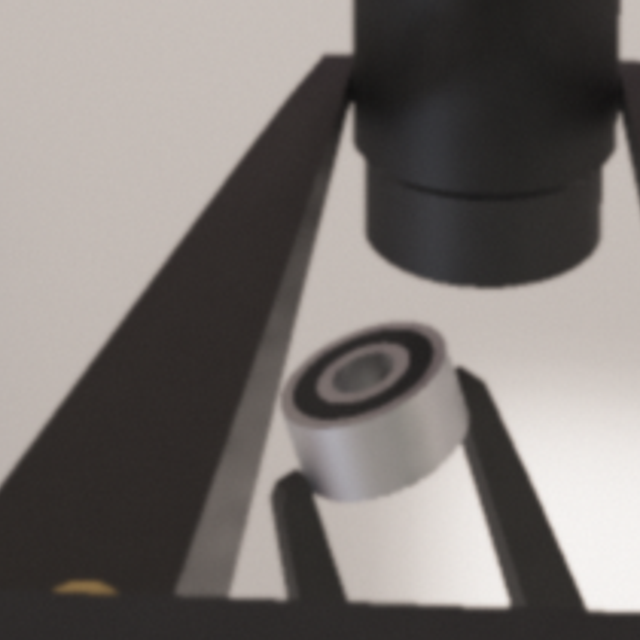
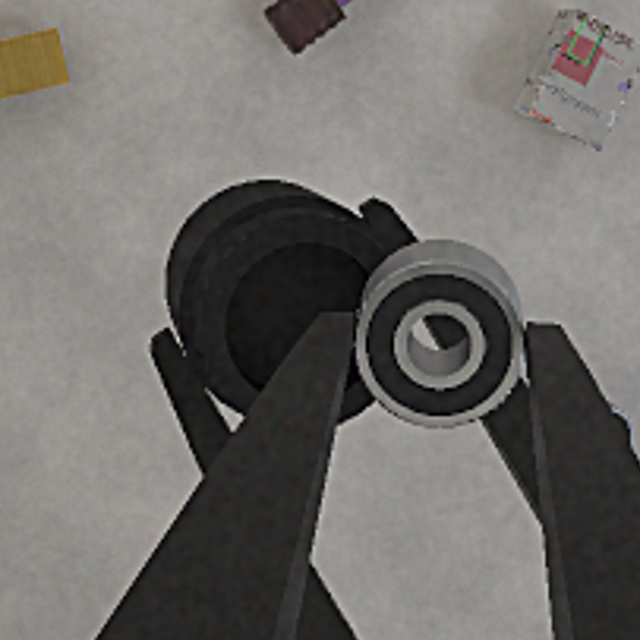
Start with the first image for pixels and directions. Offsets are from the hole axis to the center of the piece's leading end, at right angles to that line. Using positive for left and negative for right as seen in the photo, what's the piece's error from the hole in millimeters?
+13.8 mm

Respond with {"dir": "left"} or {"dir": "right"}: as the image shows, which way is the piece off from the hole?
{"dir": "left"}

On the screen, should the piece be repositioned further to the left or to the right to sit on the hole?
It should be repositioned further to the right.

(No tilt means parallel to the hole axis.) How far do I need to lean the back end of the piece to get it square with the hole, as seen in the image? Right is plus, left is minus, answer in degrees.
-17°

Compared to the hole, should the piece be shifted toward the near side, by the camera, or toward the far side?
Toward the far side, 4.8 mm.
